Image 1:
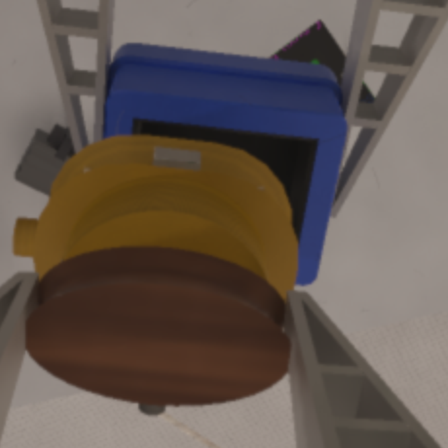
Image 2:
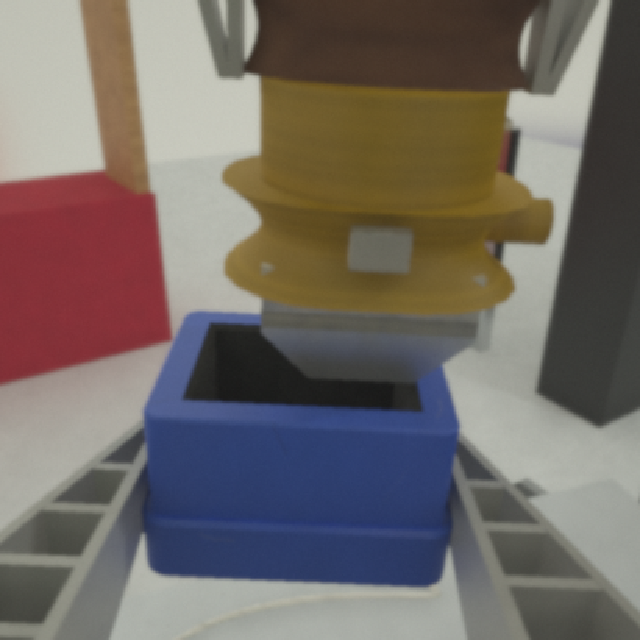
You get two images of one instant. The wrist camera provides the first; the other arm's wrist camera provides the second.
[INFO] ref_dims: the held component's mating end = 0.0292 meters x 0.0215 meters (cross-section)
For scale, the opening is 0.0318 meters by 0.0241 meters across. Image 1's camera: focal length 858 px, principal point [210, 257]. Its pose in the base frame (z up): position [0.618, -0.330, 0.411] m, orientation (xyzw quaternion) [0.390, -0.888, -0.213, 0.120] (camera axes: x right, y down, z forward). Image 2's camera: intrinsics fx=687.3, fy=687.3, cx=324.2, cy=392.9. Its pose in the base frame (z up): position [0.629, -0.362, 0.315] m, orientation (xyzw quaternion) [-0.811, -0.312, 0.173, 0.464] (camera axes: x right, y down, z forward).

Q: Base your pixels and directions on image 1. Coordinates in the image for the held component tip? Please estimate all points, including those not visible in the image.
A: [172, 193]

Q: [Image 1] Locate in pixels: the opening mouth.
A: [217, 194]

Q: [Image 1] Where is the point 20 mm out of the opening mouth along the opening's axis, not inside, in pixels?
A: [219, 243]

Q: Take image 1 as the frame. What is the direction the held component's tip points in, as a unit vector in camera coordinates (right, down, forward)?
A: [0.00, -0.47, 0.88]

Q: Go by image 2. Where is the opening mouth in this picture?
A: [306, 362]

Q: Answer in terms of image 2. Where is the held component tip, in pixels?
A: [360, 362]

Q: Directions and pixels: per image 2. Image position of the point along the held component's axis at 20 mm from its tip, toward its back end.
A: [370, 237]

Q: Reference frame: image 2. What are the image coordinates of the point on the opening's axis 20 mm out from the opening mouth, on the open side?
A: [311, 237]

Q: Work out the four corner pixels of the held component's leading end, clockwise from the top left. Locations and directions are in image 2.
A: [310, 343], [407, 347], [414, 383], [308, 377]

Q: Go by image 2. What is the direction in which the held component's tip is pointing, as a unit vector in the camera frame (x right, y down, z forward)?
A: [-0.05, 0.86, 0.51]

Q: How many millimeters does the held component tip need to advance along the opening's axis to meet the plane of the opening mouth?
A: 0.2 mm

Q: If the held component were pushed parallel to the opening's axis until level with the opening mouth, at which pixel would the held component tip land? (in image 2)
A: [359, 363]

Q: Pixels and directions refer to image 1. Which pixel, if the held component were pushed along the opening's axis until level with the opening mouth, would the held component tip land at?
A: [172, 192]

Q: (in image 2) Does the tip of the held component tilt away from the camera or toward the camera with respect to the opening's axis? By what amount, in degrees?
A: 0°

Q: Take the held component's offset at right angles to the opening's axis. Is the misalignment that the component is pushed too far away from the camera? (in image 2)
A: Yes

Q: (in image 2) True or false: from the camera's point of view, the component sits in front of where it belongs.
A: False

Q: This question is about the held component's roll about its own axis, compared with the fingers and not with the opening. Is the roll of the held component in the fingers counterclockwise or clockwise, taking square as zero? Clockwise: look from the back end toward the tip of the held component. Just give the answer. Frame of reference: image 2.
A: Clockwise
